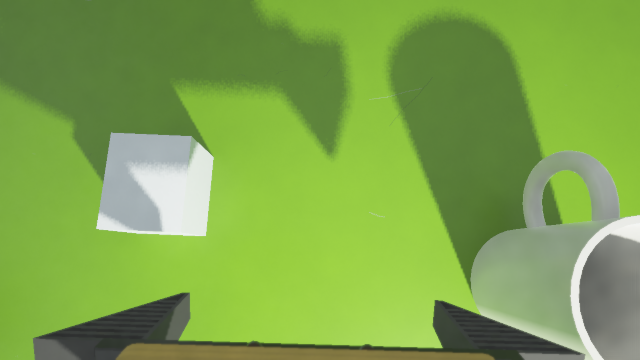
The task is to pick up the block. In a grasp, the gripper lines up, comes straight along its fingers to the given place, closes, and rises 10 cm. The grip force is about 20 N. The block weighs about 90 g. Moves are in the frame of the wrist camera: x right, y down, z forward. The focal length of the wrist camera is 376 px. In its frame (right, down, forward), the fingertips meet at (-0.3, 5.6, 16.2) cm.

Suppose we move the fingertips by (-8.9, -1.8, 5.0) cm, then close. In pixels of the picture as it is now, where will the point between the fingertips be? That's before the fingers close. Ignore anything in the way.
(155, 246)

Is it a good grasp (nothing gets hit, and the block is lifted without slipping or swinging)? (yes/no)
no

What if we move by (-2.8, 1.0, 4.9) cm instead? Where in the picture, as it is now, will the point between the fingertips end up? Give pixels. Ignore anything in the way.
(263, 297)

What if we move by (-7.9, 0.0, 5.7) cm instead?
(179, 275)

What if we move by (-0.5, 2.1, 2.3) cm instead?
(302, 336)

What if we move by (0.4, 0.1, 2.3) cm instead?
(321, 294)

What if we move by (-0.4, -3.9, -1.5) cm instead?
(302, 223)

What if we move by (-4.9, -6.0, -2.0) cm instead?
(182, 169)
